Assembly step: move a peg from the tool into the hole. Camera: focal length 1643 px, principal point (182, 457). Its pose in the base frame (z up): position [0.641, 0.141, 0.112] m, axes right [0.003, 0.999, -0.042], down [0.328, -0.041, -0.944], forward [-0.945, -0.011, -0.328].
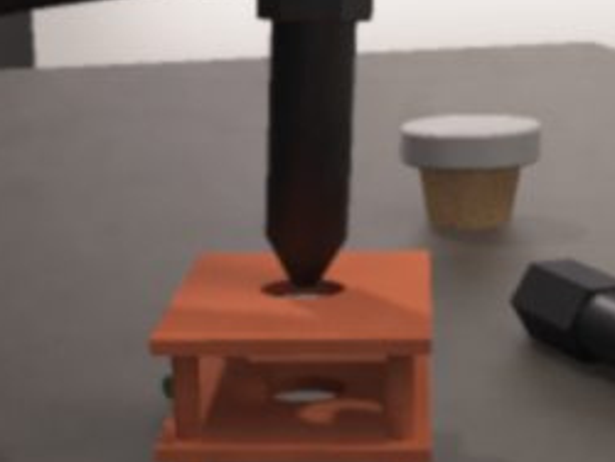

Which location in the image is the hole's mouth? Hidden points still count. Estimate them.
(302, 288)

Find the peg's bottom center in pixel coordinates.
(304, 285)

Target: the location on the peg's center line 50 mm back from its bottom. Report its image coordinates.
(313, 21)

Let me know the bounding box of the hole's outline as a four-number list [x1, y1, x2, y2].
[259, 278, 345, 298]

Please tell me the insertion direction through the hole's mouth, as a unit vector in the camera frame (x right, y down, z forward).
[0.04, 0.94, 0.33]

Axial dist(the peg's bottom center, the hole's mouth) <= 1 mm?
yes

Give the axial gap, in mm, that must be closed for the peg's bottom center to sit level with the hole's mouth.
0.3 mm

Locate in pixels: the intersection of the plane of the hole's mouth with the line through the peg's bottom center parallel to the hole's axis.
(304, 286)

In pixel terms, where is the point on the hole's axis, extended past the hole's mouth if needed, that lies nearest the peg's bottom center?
(302, 287)

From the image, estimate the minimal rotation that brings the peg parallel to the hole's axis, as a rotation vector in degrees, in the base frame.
[3, 2, 0]

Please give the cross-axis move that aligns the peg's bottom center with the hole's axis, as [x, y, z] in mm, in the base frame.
[1.5, -0.5, 0.0]

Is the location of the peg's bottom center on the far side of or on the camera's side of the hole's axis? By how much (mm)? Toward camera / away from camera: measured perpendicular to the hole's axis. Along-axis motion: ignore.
far side, 1.5 mm

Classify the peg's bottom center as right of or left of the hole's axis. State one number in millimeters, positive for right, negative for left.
0.4

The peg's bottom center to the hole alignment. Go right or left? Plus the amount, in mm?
left, 0.4 mm
